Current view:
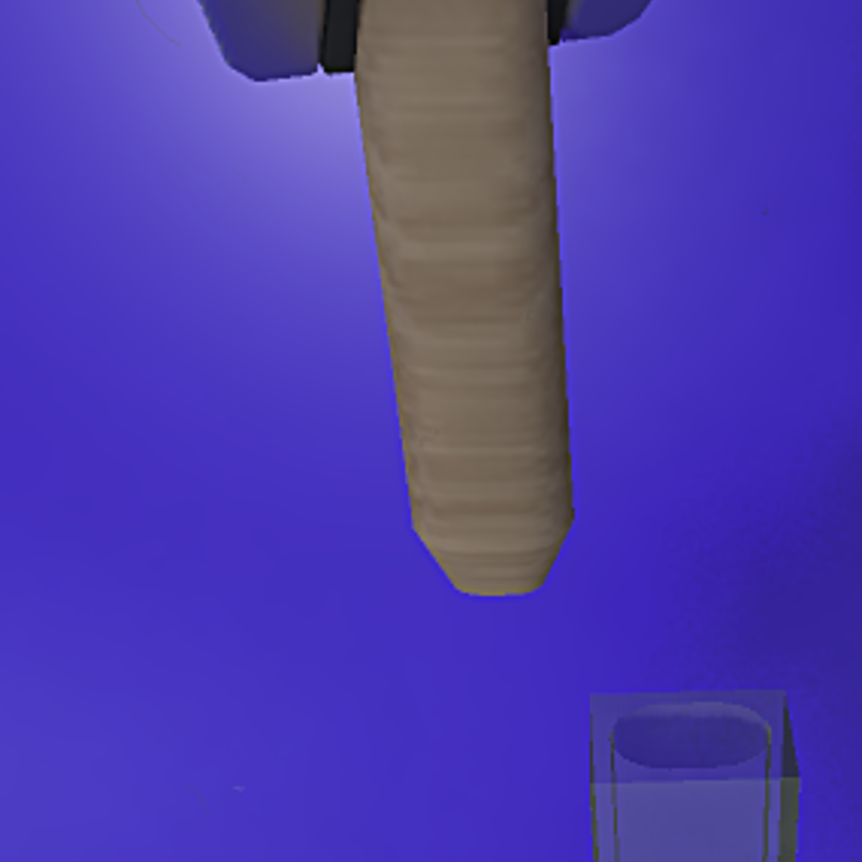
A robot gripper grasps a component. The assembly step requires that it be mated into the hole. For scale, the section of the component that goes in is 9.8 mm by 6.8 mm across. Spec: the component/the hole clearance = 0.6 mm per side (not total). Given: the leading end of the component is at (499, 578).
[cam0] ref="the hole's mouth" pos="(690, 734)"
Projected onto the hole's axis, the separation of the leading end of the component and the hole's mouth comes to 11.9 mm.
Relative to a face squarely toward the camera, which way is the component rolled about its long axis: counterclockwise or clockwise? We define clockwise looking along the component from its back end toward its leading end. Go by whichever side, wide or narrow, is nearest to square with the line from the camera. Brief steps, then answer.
Across its leading end, its midline runs from (452, 578) to (546, 578)
Square to the camera, that would run from (451, 581) to (546, 575)
So it's rolled about 7° clockwise
Answer: clockwise
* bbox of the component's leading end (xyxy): [452, 561, 546, 595]
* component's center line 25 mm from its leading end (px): (458, 143)
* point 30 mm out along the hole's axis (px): (687, 275)
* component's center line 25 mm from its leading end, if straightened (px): (457, 140)
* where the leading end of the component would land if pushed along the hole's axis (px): (514, 738)
